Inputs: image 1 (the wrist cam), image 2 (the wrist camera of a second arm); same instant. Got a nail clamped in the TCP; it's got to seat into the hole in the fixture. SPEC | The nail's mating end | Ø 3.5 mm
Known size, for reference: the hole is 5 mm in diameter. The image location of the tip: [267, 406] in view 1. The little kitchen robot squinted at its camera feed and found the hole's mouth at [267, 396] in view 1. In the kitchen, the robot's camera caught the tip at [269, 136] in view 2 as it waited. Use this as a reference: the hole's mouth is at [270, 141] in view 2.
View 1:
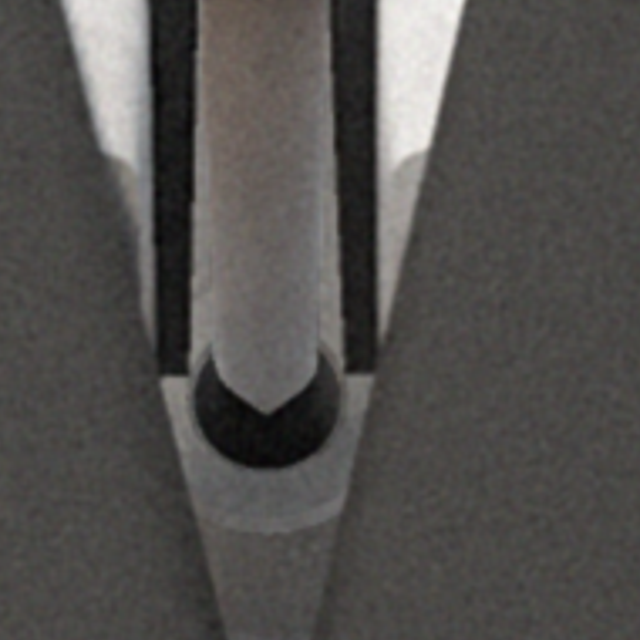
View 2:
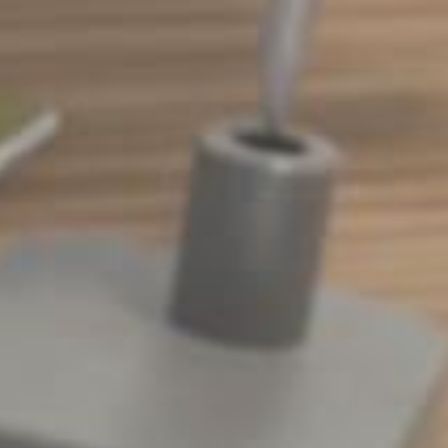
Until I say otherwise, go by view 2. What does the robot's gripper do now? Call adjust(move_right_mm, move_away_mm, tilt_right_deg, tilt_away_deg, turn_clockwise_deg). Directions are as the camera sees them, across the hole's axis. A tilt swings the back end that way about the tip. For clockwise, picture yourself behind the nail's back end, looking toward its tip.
adjust(0.1, -0.4, 0, 0, 0)
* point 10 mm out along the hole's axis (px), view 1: [266, 289]
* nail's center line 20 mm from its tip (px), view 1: [264, 176]
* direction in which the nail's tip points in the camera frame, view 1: [-0.01, 0.50, 0.87]
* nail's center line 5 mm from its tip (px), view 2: [283, 58]
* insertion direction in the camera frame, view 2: [-0.15, 0.85, 0.50]
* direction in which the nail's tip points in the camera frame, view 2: [-0.15, 0.85, 0.50]
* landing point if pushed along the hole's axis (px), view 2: [268, 139]
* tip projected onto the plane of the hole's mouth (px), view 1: [267, 407]
